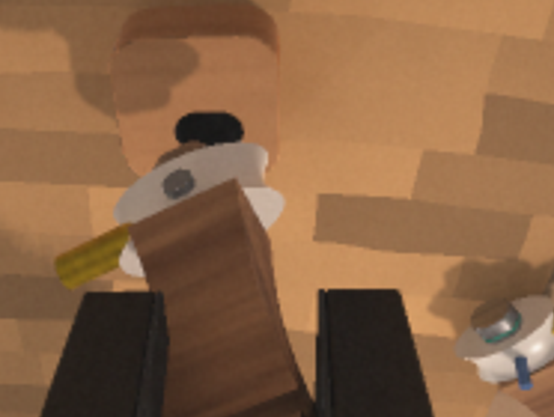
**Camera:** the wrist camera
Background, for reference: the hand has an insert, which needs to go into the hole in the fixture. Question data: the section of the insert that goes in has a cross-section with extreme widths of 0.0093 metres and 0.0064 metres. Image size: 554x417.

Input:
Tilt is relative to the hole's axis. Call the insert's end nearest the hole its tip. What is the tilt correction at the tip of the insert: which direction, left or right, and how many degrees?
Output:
Right, 12°
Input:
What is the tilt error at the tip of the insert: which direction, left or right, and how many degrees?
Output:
Left, 12°
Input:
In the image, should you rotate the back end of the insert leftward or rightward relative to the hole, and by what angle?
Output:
Leftward, 12°
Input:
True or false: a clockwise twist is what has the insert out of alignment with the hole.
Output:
False
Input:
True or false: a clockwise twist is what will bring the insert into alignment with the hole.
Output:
True
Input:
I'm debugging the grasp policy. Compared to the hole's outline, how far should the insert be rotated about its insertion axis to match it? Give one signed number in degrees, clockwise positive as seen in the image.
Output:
20°
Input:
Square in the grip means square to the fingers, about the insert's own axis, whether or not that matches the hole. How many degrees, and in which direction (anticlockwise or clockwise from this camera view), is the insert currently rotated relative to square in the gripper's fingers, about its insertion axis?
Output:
20°, anticlockwise
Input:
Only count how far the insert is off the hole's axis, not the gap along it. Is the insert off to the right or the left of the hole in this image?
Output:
The left
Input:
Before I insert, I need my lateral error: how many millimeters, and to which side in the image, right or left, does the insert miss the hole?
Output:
3.1 mm, left
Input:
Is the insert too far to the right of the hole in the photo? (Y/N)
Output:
N
